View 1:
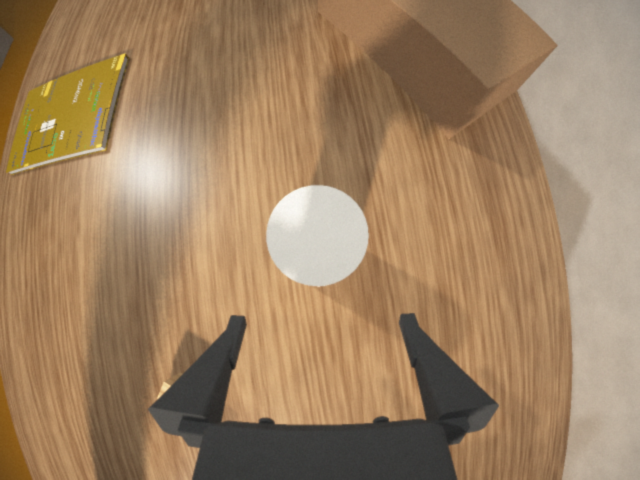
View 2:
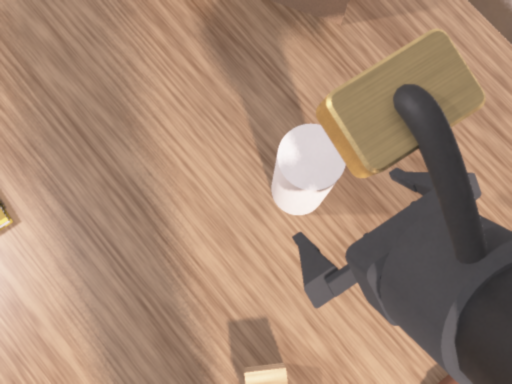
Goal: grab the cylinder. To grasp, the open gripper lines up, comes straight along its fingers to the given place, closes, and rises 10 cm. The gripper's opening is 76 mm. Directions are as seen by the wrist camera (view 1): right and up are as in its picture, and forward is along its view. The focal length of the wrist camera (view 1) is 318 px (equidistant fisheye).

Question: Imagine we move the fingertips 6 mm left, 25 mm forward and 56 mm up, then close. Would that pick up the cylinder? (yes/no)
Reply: yes
